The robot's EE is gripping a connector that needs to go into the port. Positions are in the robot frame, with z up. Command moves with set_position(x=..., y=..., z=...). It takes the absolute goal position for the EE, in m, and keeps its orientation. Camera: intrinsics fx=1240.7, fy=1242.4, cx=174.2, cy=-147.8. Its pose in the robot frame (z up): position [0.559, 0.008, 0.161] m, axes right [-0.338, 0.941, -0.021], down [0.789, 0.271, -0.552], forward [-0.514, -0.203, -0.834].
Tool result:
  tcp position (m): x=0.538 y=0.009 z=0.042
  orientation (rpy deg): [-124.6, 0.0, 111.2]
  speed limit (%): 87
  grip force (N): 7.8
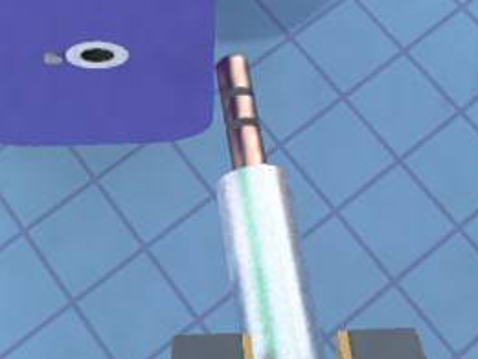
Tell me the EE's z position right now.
0.042 m
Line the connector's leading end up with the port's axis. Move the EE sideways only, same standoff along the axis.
set_position(x=0.543, y=-0.004, z=0.042)
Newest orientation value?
[-124.6, 0.0, 111.2]
